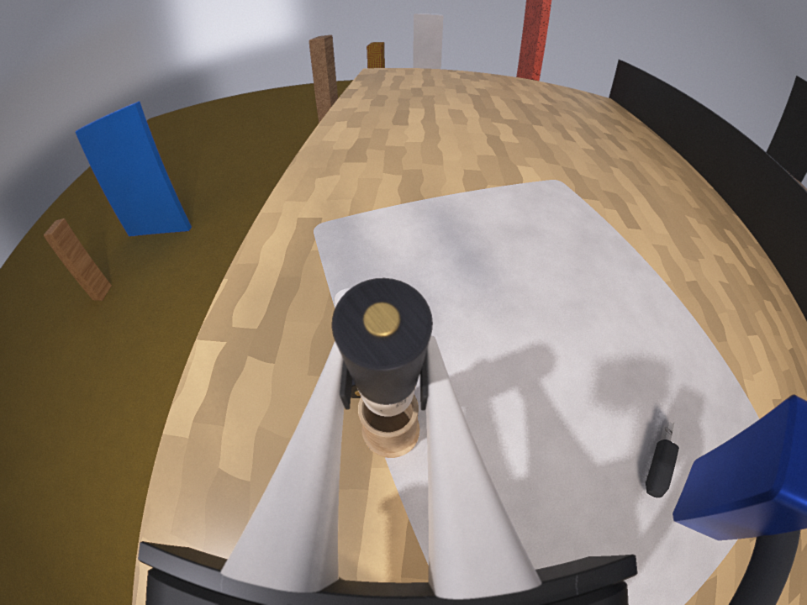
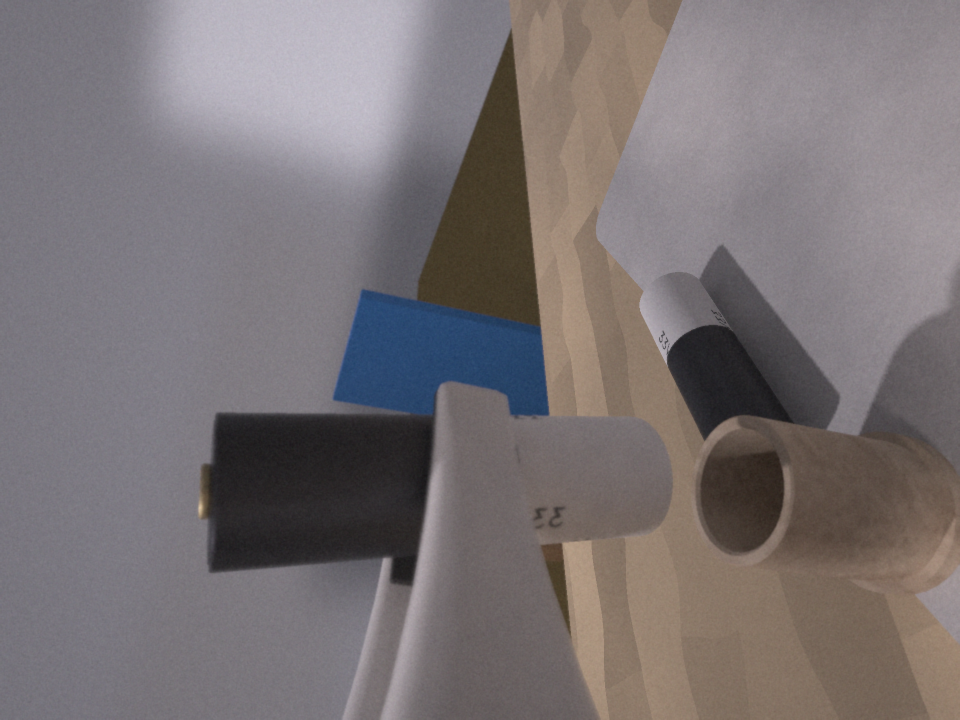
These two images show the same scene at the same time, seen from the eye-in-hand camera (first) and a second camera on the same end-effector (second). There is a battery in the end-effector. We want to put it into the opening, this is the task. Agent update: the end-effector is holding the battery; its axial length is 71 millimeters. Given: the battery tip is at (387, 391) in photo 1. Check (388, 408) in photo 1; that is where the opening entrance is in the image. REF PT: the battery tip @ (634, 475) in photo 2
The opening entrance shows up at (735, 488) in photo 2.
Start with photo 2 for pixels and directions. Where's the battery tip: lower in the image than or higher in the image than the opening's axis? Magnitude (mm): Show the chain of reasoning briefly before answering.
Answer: Tip at (634, 475), opening at (735, 488)
Gap along the axis ≈ 22.6 mm
Pushed straight in, it lands at (739, 491)
Its miss has a component of 2.0 px down in the image
Scale that way ≈ 5.32 px/mm
Offset = 2.0 / 5.32 = 0.4 mm
Answer: Lower, 0.4 mm
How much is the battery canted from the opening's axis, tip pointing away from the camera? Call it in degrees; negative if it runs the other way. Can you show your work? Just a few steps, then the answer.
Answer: If it were straight, the battery would be seen about 59° from end-on
It's seen about 52° from end-on
Its rear end leans 59 - 52 = 7° toward the camera, so its tip points away from the camera
Answer: +7
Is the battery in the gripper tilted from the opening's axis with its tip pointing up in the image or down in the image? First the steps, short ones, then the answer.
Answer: Tip at (634, 475)
50 mm back along its center line: (358, 485)
If it were straight, that would be at (356, 433)
The difference has a component of 49.5 px down in the image
At about 6.65 px/mm, that's 49.5 / 6.65 = 7.4 mm
Its rear end leans asin(7.4 / 50) = 9° that way, so its tip points up in the image
Answer: Up
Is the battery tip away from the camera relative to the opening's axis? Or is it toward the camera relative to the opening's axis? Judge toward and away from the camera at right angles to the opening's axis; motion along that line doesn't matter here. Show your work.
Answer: Photo 2: tip at (634, 475), opening at (735, 488)
Photo 1: tip at (387, 391), opening at (388, 408)
Let g be the gap along the axis, d the offset away from photo 2's camera, and s the offset downward in photo 2
s ≈ 0.4 mm
In photo 2 it looks 16.9 mm out along the axis: 0.78 g + 0.63 d = 16.9
In photo 1 it looks 0.6 mm across the axis (right is positive): -0.76 d - 0.65 s = 0.6
Solving: g = 22.6 mm, d = -1.1 mm
Answer: Toward
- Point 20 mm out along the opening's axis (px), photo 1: (386, 391)
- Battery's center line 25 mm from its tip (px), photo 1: (386, 375)
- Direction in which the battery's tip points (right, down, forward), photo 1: [-0.03, 0.46, 0.89]
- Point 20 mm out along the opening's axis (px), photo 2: (643, 474)
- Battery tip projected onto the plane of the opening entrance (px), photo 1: (389, 409)
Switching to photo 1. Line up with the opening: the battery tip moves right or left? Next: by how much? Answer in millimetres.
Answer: Left, 0.6 mm
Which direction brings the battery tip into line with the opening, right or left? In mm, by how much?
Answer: Left, 0.6 mm
